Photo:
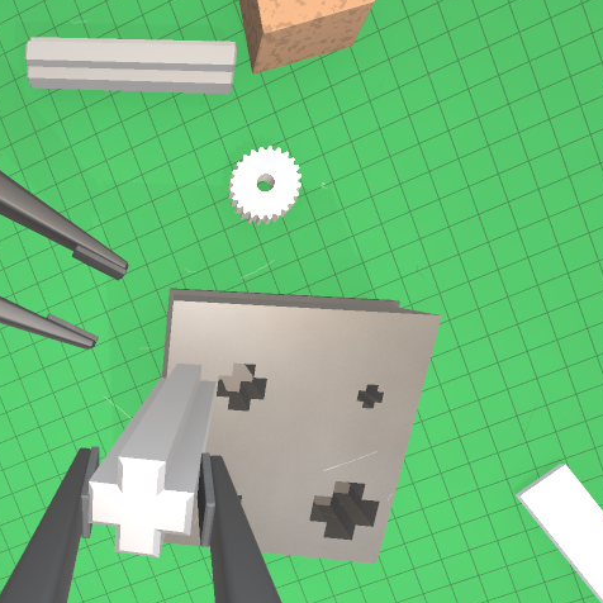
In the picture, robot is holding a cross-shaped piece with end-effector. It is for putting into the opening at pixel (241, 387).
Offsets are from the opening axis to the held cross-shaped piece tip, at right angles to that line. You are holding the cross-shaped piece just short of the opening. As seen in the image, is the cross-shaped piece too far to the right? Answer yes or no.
No
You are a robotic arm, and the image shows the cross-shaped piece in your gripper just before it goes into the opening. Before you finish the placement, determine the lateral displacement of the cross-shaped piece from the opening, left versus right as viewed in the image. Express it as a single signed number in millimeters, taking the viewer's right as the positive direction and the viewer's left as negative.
-23.3 mm
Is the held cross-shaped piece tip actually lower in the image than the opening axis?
no
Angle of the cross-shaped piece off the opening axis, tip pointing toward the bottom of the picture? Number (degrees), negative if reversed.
0
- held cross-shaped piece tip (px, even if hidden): [187, 390]
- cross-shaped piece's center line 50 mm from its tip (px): [171, 429]
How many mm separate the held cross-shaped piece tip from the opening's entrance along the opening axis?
Can't tell exactly from nearly end-on: probably 24 to 49 mm. A side view would settle it.
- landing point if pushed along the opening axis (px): [185, 372]
